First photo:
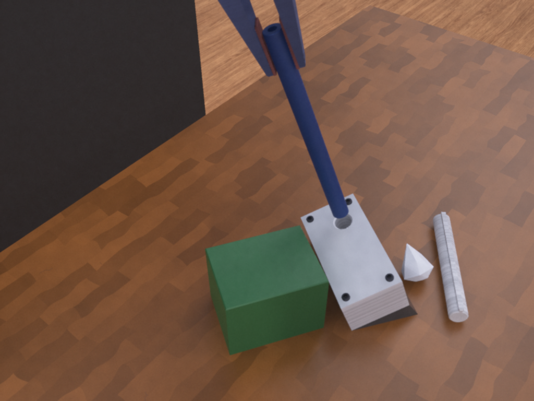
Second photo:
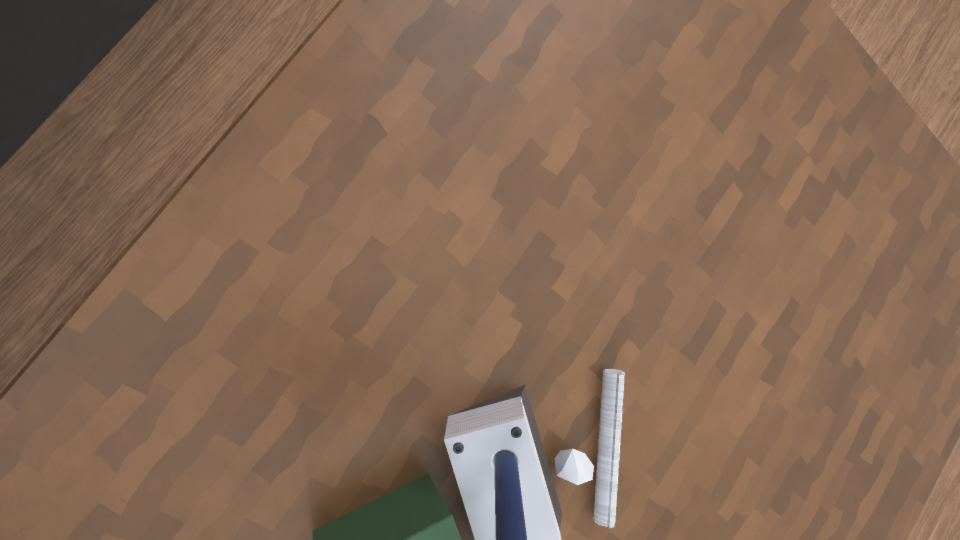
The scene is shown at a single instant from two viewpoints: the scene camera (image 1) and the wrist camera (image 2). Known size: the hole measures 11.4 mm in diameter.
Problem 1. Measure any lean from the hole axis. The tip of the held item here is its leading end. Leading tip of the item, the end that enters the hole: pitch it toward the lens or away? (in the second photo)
Toward the lens

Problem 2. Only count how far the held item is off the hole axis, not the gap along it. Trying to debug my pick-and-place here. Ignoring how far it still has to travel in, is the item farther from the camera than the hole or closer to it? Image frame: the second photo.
Closer
